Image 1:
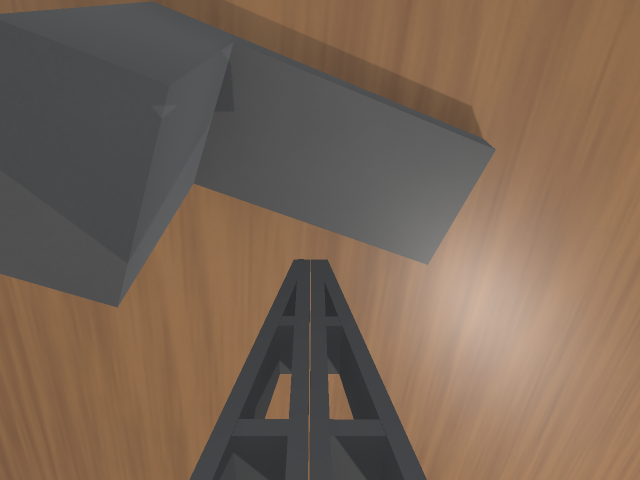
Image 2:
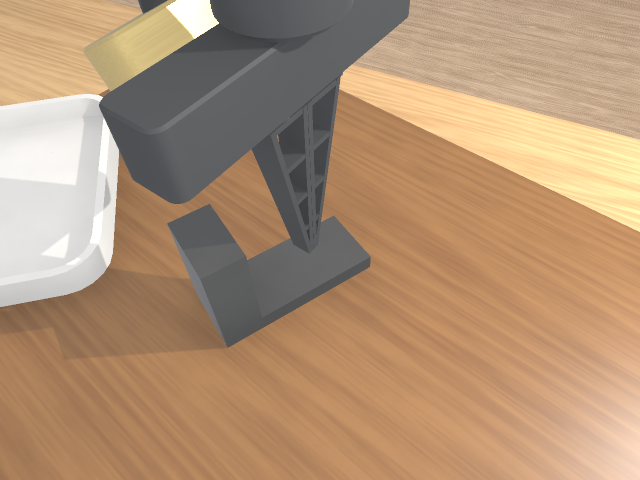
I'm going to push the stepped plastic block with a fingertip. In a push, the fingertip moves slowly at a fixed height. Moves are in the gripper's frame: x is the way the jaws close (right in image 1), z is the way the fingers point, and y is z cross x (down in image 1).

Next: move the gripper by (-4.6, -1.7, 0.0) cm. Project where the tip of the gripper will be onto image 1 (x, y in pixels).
(96, 209)

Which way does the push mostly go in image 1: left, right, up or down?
left

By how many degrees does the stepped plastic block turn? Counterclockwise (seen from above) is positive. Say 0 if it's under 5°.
-23

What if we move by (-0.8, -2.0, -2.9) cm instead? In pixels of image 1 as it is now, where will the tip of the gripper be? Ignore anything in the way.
(261, 275)
